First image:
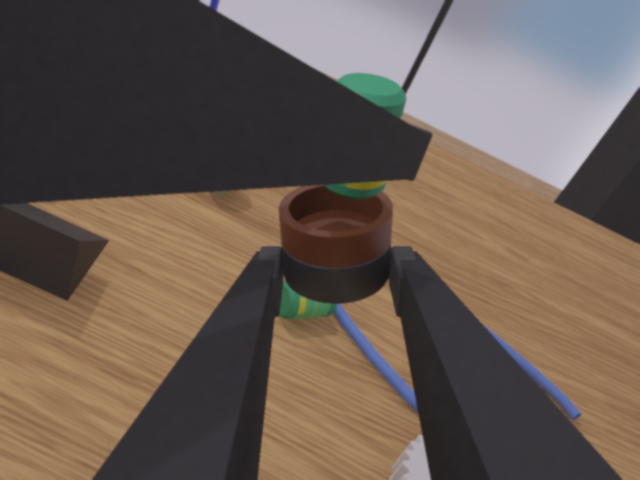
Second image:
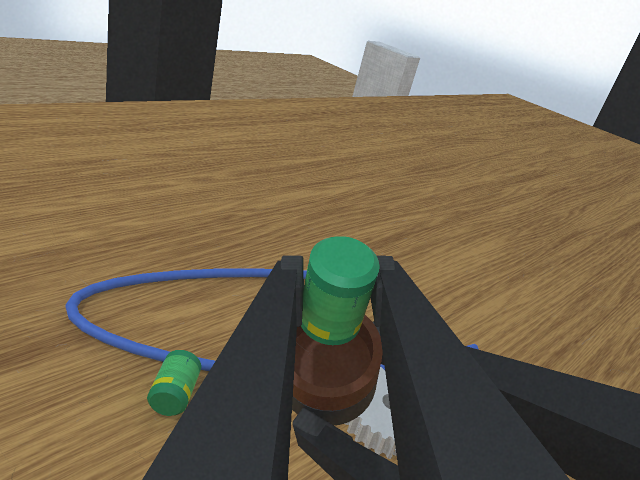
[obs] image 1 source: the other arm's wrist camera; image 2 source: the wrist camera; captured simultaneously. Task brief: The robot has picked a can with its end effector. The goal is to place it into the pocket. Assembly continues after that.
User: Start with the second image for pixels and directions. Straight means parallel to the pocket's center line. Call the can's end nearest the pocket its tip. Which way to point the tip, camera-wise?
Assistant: Away from the camera.
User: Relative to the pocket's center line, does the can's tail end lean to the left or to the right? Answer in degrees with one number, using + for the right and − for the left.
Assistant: 8
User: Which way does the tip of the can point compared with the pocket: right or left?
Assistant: Left
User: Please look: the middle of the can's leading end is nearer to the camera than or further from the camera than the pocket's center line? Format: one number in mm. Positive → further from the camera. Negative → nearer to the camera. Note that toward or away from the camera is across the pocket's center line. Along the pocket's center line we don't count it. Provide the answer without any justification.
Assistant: 5.9
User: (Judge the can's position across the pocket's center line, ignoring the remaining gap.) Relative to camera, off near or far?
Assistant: Far
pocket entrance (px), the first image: (335, 206)
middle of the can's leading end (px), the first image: (350, 184)
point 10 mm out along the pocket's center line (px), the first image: (335, 175)
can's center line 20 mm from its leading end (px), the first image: (363, 122)
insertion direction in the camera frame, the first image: [0.03, 0.84, 0.54]
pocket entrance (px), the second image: (329, 346)
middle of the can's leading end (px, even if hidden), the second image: (329, 322)
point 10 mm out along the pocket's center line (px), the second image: (330, 330)
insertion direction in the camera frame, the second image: [0.00, 0.64, 0.77]
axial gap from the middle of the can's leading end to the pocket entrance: 5.2 mm
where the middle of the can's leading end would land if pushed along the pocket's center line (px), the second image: (328, 330)
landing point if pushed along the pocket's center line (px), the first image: (350, 200)
